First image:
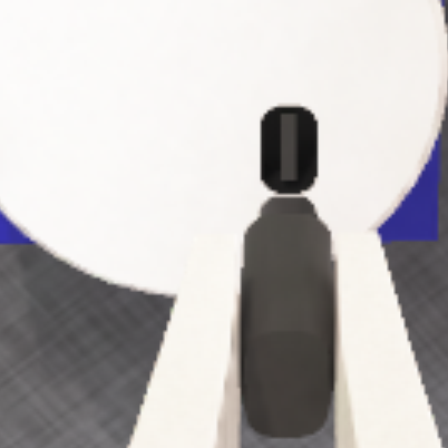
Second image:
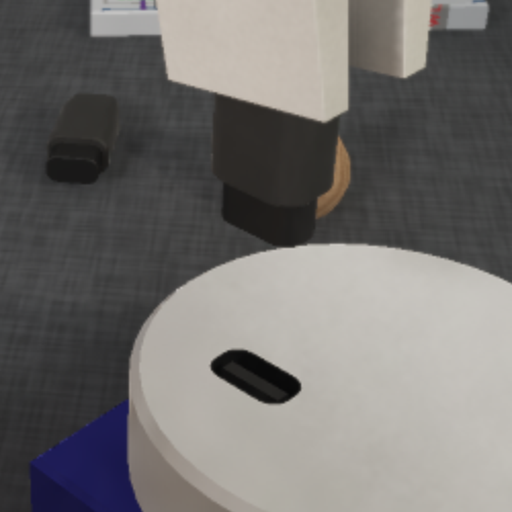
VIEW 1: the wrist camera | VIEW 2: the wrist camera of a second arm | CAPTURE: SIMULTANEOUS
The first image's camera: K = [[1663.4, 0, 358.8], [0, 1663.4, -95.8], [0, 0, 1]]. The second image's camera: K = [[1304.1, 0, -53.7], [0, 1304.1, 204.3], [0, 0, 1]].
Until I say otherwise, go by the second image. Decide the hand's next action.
It's lined up and straight, so push it straight in.
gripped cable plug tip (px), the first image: (288, 240)
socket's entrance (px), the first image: (288, 150)
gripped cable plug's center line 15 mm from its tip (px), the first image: (287, 308)
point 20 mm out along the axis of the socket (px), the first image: (288, 223)
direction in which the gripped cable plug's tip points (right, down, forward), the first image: [-0.04, -0.29, 0.96]
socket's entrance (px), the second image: (255, 376)
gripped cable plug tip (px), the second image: (267, 224)
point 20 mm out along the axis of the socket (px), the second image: (264, 252)
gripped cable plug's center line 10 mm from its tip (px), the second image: (272, 154)
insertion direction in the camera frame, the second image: [0.06, 0.85, 0.53]
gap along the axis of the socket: 0.024 m
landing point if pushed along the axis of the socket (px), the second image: (255, 376)
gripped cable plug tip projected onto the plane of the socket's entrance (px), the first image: (288, 150)
